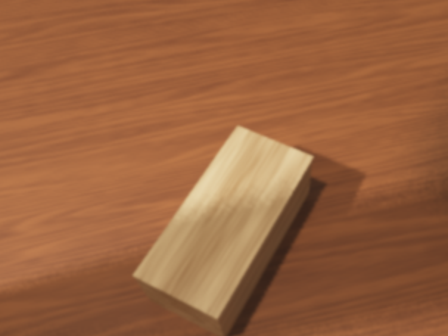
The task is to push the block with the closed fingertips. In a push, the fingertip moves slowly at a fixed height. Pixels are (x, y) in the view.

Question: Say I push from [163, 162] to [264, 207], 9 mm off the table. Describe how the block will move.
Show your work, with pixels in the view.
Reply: In the view, it goes mostly right.
The center of mass is at [231, 229]. Projected to the push's height, it's at [232, 234].
The push's line passes above the center of mass.
Pushing right, above the center of mass, turns it clockwise.
Answer: It slides, and turns clockwise by about 45° (seen from above).
